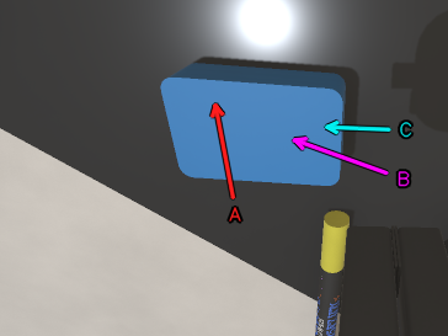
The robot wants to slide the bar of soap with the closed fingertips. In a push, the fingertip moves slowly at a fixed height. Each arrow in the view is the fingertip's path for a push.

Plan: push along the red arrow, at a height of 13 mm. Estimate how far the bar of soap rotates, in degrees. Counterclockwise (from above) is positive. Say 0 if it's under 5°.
-34
